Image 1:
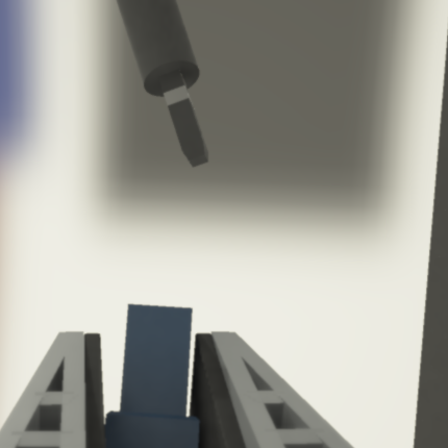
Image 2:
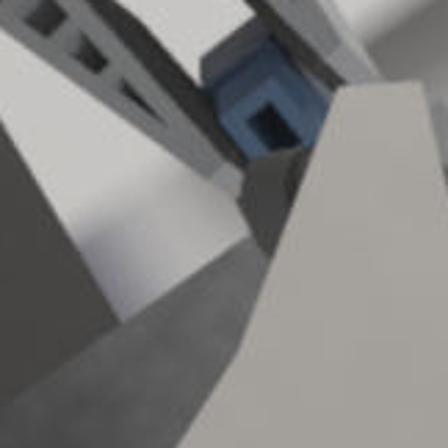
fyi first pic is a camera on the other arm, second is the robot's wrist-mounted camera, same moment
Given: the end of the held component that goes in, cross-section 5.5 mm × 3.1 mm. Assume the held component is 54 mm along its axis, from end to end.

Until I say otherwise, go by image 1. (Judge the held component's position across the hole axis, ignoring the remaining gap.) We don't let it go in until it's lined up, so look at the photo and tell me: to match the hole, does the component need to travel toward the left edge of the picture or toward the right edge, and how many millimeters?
Toward the left edge, 3.9 mm
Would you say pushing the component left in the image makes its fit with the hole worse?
No
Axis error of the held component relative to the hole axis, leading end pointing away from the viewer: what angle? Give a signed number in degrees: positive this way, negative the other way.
7
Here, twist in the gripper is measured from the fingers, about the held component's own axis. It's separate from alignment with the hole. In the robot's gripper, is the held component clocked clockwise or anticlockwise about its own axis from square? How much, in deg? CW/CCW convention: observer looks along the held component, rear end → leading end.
anticlockwise, 16°
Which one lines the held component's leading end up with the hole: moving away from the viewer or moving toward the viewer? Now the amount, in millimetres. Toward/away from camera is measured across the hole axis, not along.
toward, 0.2 mm
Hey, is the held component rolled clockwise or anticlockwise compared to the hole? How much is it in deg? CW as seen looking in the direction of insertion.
clockwise, 11°
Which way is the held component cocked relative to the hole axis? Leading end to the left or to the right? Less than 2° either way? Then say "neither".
right
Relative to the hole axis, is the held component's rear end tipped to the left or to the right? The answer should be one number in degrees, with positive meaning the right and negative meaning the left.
-21
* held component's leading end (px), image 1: [198, 161]
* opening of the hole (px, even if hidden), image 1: [160, 314]
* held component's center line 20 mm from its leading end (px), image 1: [156, 31]
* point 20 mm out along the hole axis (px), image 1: [169, 173]
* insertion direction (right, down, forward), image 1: [-0.07, 0.96, -0.25]
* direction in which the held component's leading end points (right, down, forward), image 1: [0.29, 0.95, -0.15]
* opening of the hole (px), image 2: [273, 132]
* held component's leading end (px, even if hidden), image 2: [255, 214]
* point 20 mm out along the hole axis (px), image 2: [282, 183]
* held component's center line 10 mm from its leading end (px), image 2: [280, 213]
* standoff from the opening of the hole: 22.2 mm
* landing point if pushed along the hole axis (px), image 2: [248, 154]
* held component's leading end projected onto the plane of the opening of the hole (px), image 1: [189, 316]
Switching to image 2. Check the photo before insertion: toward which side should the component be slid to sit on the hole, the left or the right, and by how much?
The right, 3.3 mm
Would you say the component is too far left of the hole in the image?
Yes
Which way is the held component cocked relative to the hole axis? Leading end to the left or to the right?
left
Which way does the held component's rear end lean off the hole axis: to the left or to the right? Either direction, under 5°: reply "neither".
right
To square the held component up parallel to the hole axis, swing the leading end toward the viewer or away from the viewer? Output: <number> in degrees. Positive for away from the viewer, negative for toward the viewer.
-17
